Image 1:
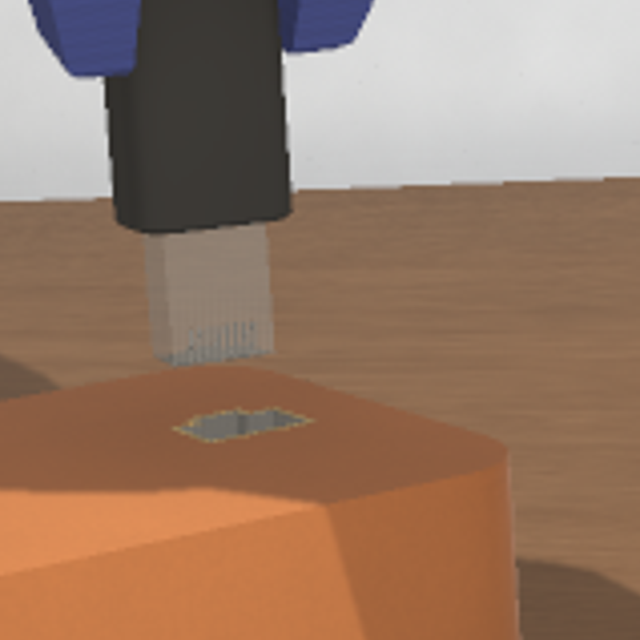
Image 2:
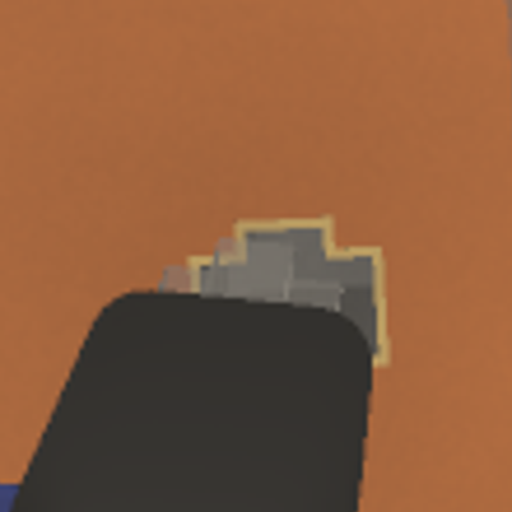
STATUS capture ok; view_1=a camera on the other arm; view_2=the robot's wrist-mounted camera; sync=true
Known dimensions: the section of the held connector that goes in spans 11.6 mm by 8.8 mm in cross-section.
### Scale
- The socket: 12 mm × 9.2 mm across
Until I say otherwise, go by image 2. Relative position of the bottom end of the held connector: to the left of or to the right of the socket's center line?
left
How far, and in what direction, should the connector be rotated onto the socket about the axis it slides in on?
9 degrees counterclockwise
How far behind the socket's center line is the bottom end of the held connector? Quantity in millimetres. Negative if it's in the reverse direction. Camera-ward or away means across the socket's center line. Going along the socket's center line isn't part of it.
-1.3
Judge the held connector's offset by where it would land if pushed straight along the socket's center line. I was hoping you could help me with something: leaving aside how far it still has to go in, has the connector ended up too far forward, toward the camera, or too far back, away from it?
forward
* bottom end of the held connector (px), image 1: [213, 355]
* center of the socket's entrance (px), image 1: [242, 425]
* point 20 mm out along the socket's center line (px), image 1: [228, 245]
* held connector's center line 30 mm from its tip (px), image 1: [192, 83]
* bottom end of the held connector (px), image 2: [249, 322]
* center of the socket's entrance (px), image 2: [289, 310]
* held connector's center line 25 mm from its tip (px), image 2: [207, 472]
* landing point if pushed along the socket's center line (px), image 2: [261, 283]
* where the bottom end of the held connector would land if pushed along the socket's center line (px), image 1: [218, 424]
